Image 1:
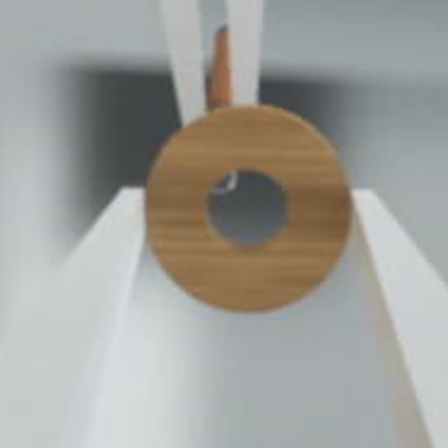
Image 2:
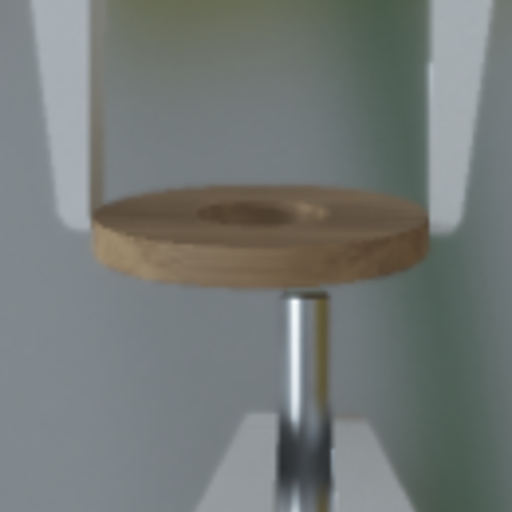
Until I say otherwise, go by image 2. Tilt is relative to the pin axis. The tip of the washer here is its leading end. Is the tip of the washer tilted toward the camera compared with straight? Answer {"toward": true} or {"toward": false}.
{"toward": false}

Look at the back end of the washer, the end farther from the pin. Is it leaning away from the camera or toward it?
Toward it

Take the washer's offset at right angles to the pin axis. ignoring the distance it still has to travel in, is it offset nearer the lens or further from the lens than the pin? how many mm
further from the lens, 4 mm

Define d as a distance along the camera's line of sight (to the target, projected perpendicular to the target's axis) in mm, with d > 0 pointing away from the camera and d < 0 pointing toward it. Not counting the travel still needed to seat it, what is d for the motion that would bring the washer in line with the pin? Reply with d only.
-4

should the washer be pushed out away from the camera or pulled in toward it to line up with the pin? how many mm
pulled in toward the camera, 4 mm

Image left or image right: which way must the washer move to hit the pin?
Image right

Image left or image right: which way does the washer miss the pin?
Image left
